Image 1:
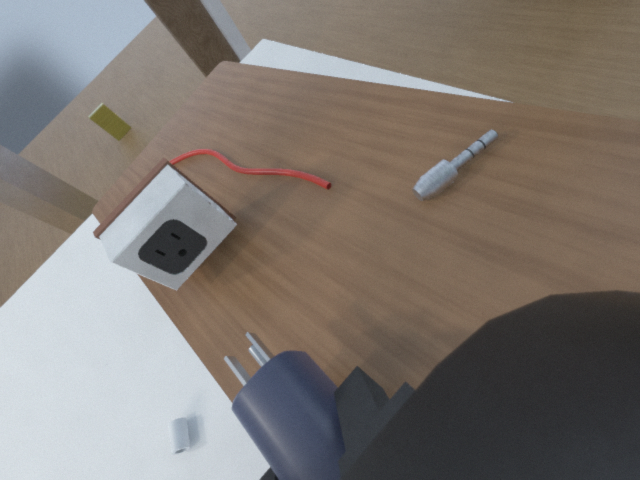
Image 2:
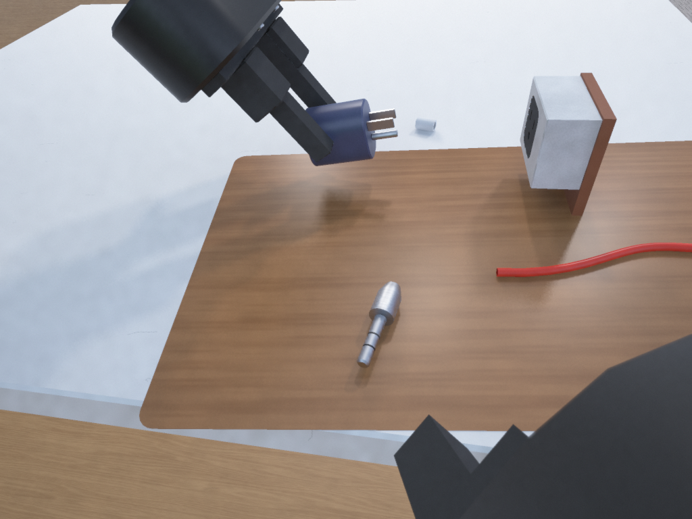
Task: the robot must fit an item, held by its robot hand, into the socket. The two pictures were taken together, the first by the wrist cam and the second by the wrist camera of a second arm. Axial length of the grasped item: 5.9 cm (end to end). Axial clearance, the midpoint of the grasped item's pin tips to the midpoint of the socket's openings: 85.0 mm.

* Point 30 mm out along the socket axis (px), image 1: (194, 277)
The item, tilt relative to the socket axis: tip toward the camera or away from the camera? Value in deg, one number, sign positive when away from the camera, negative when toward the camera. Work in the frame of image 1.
-10
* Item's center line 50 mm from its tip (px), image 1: (327, 448)
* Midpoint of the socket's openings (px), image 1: (175, 248)
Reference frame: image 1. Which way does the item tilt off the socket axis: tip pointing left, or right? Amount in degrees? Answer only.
Left, 3°
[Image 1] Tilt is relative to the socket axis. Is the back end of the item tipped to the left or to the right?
right
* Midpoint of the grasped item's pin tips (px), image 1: (245, 345)
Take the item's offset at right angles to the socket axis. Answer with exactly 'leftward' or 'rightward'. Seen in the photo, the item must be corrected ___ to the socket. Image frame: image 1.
leftward
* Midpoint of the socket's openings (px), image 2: (530, 127)
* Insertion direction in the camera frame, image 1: [-0.62, -0.51, 0.60]
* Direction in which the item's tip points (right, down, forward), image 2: [0.96, -0.07, -0.28]
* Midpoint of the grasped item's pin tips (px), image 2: (396, 125)
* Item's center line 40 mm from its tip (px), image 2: (337, 133)
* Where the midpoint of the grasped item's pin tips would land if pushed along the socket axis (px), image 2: (531, 127)
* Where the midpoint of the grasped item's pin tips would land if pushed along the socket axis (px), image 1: (175, 245)
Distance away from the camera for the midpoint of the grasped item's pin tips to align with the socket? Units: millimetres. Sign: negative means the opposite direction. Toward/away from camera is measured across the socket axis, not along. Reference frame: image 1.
1.9
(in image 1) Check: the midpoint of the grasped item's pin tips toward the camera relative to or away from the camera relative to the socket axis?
Toward
